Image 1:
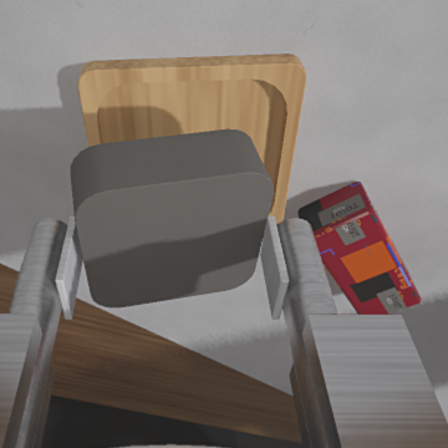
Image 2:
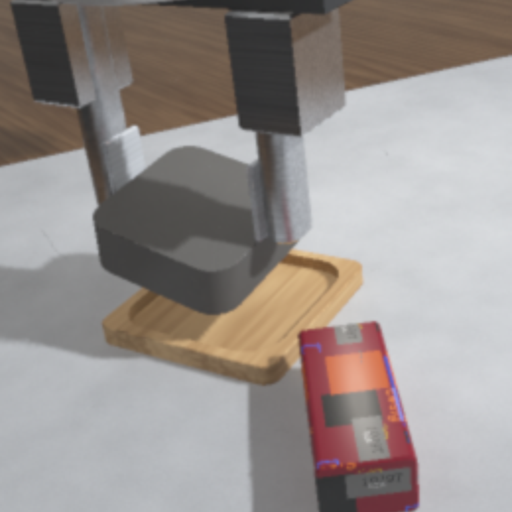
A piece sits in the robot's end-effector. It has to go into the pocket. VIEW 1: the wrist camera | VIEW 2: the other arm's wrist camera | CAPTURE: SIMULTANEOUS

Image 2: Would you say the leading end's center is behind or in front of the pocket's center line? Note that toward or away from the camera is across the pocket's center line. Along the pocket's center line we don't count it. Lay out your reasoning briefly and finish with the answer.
Image 2: leading end at (202, 246), pocket at (235, 292)
Image 1: leading end at (164, 204), pocket at (191, 165)
Let g be the gap along the axis, d the offset away from image 2's camera, and s the offset to the right in image 2
s ≈ -9.6 mm
In image 2 it looks 18.7 mm out along the axis: 0.86 g + 0.51 d + 0.01 s = 18.7
In image 1 it looks 12.9 mm out along the axis: 0.57 g - 0.67 d - 0.48 s = 12.9
Solving: g = 19.4 mm, d = 4.1 mm
Final answer: behind

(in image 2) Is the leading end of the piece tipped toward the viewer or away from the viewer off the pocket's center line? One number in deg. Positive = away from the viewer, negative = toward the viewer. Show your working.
Leading end at (202, 246)
20 mm back along its center line: (199, 203)
If it were straight, that would be at (194, 197)
The difference has a component of 5.0 px toward the viewer
At about 1.16 px/mm, that's 5.0 / 1.16 = 4.3 mm
Its back end leans asin(4.3 / 20) = 12° that way, so its leading end points away from the viewer
Final answer: 12

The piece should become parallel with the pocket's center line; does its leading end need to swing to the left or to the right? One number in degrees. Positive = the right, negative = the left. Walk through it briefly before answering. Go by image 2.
Leading end at (202, 246)
20 mm back along its center line: (199, 203)
If it were straight, that would be at (194, 197)
The difference has a component of 4.2 px to the right
At about 2.81 px/mm, that's 4.2 / 2.81 = 1.5 mm
Its back end leans asin(1.5 / 20) = 4° that way, so its leading end points to the left
Final answer: 4

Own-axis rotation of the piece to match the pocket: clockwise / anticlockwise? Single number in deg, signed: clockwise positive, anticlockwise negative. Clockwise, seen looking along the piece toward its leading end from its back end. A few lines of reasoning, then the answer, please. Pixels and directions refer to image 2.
Across its leading end, its midline runs from (139, 220) to (269, 273)
Matched to the pocket, that would run from (137, 221) to (271, 272)
So it's rolled about 2° clockwise
Final answer: -2
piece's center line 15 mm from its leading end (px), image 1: (172, 237)
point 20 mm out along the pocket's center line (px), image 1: (193, 198)
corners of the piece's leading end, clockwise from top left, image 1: (64, 147), (258, 124), (236, 245), (89, 267)
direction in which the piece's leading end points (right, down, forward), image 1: [-0.19, -0.76, 0.62]
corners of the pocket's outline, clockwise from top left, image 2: (113, 320), (212, 239), (351, 265), (265, 358)
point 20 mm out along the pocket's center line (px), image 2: (228, 245)
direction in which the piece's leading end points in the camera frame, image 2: [-0.03, 0.78, 0.62]
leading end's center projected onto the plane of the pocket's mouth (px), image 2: (209, 290)
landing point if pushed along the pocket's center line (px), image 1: (164, 171)
